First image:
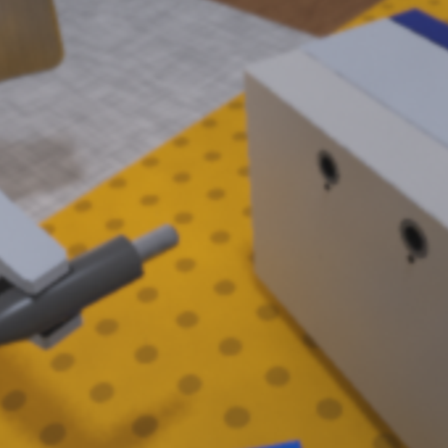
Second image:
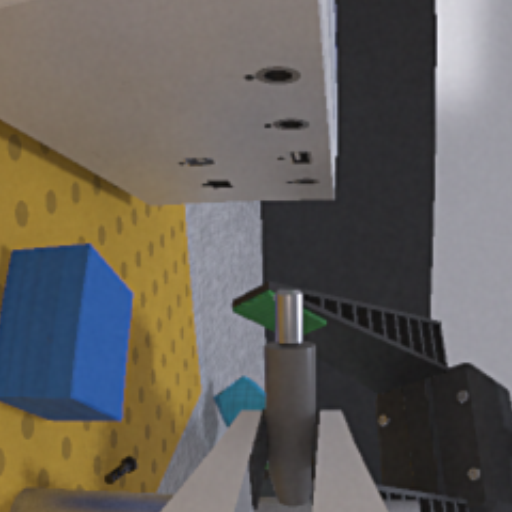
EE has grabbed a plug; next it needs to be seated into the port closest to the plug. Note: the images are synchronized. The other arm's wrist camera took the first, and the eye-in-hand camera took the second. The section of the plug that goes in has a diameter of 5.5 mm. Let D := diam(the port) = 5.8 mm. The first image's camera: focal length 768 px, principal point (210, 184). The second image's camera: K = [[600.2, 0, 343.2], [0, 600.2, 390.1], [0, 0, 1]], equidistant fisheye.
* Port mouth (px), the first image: (328, 167)
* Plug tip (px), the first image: (174, 233)
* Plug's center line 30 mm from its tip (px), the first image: (49, 298)
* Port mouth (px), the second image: (278, 75)
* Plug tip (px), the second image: (288, 289)
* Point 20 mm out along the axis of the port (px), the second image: (276, 170)
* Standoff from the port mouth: 43 mm
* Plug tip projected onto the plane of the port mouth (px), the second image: (290, 83)
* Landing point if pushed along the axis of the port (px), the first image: (338, 168)
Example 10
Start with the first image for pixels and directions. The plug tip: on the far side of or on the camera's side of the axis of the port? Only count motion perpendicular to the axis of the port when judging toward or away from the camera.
Camera's side
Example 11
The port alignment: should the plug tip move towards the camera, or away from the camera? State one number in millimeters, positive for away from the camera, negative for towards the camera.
5
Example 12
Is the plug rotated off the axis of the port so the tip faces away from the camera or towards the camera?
Away
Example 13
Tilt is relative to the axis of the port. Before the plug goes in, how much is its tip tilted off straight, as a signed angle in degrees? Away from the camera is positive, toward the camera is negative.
+6°
